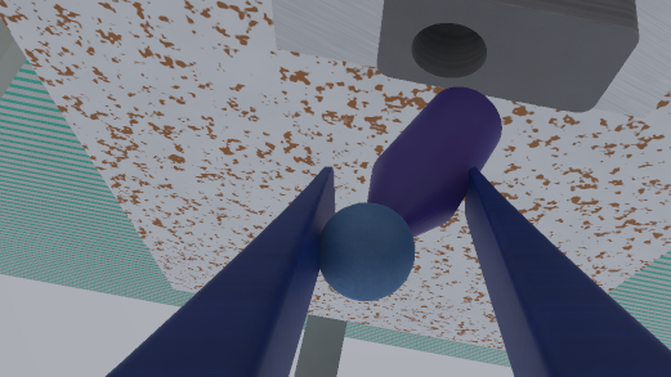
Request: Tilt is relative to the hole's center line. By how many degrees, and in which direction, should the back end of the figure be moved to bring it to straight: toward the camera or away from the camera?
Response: 22°, away from the camera
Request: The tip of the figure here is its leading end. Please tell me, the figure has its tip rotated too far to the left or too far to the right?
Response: Too far to the right.
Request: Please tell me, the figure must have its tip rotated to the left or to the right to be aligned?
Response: To the left.
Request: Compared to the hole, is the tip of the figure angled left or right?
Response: Right.
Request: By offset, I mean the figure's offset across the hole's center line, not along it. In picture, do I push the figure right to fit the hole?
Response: No
